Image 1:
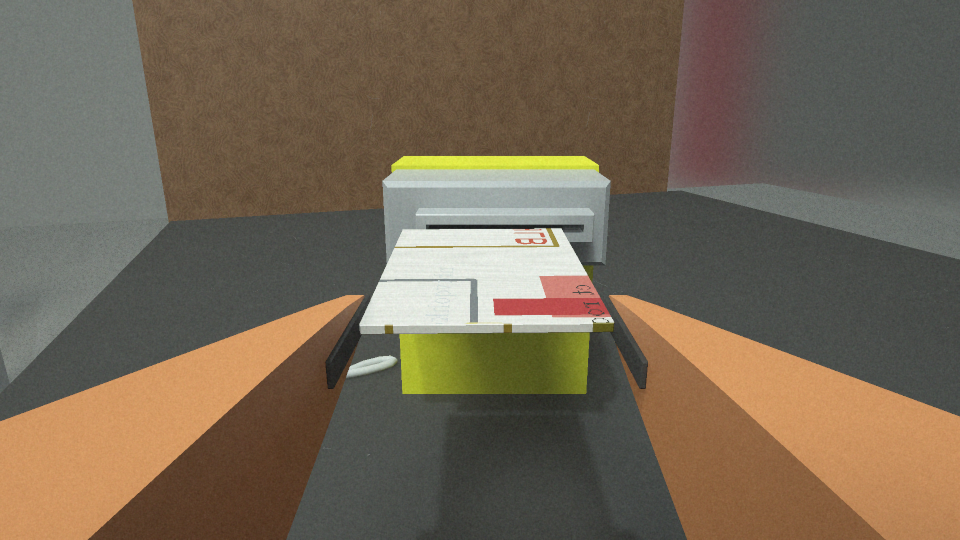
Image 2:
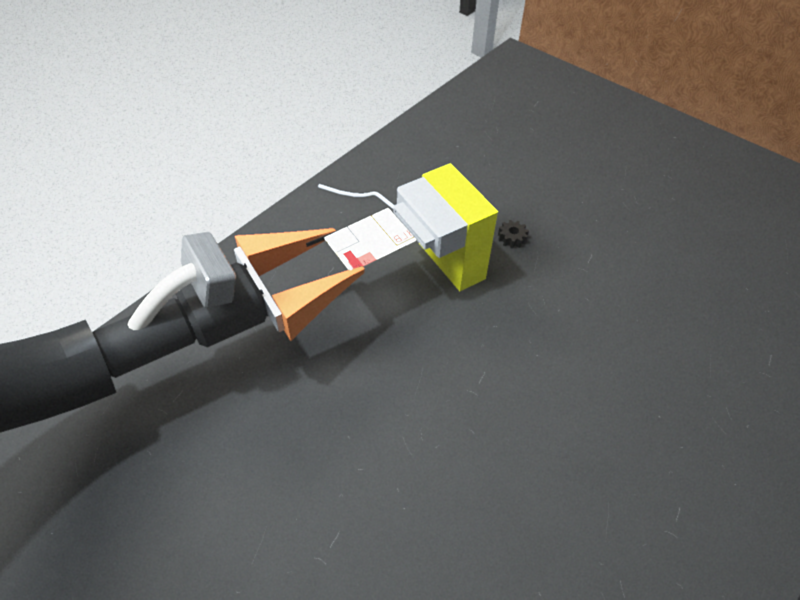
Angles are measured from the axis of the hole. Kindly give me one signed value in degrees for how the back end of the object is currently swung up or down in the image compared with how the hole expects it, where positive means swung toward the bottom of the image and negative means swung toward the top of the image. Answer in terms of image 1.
+2°

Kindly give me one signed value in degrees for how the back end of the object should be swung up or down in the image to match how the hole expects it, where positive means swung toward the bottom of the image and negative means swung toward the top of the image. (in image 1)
-2°

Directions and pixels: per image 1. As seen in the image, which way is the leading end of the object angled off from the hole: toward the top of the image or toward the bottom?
top

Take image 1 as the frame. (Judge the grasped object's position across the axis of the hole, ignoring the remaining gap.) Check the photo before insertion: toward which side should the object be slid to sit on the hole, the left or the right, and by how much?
The right, 7.0 mm
